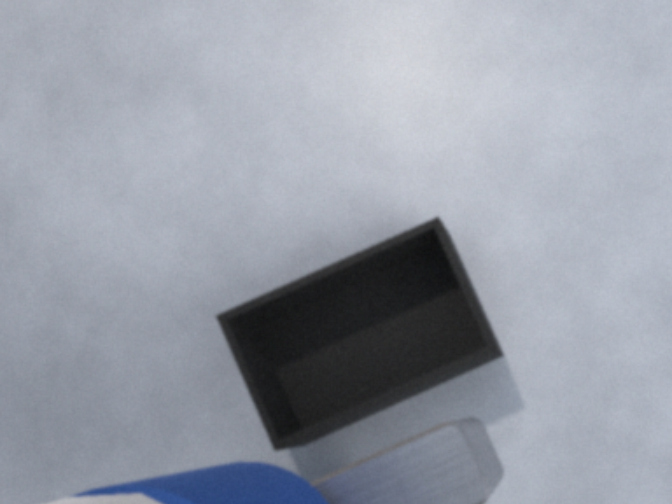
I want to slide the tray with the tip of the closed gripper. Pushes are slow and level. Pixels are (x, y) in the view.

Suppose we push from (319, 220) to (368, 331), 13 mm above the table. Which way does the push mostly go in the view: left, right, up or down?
down

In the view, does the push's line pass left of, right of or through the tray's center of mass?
Through it

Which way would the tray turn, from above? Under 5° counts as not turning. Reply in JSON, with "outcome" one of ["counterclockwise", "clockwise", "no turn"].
{"outcome": "no turn"}
